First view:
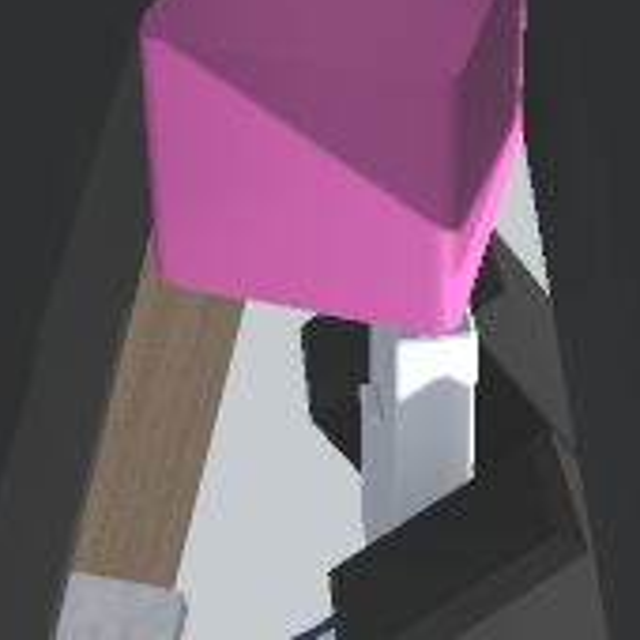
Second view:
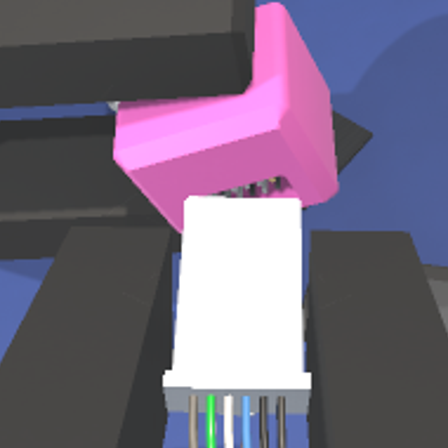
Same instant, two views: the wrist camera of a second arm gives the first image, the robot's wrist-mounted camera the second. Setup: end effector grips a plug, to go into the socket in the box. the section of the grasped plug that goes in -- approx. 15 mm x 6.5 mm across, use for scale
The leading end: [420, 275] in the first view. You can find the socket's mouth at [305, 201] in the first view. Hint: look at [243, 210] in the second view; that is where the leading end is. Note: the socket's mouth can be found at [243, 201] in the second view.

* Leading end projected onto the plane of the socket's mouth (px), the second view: [242, 162]
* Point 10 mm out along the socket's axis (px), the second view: [244, 259]
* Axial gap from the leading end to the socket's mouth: 8 mm
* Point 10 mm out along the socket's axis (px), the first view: [309, 304]
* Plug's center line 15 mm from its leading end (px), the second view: [240, 311]
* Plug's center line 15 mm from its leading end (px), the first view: [419, 425]
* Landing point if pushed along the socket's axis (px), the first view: [420, 191]
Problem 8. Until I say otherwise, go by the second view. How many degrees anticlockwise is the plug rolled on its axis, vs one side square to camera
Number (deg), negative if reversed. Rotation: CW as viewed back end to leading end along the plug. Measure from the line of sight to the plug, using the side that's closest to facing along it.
0.8
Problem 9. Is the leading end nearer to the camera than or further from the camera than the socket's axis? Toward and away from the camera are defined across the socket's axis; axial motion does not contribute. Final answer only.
Nearer
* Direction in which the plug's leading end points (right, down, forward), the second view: [0.00, -0.78, 0.62]
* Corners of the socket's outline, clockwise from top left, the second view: [184, 201], [284, 174], [301, 201], [205, 226]
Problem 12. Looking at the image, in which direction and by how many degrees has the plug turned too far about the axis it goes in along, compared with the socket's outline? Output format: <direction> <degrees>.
clockwise 23.8
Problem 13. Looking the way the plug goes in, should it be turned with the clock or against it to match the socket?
Against it
